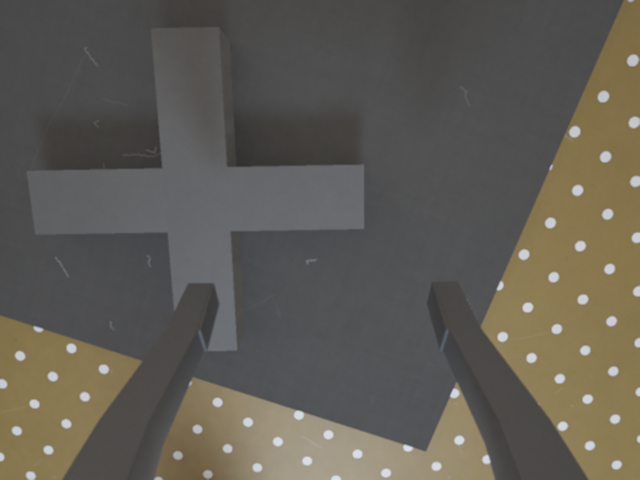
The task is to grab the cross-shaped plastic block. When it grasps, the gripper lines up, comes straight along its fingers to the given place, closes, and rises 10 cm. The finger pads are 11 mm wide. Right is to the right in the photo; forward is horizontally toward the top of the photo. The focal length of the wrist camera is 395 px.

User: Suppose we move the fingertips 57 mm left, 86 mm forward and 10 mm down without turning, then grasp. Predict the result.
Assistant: The fingers miss it, and close on air.

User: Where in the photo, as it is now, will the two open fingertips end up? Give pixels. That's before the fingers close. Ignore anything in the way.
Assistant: (53, 53) and (271, 51)

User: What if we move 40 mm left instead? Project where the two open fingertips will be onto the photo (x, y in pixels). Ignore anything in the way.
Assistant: (108, 293) and (319, 292)

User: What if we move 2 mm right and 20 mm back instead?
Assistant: (225, 345) and (433, 344)
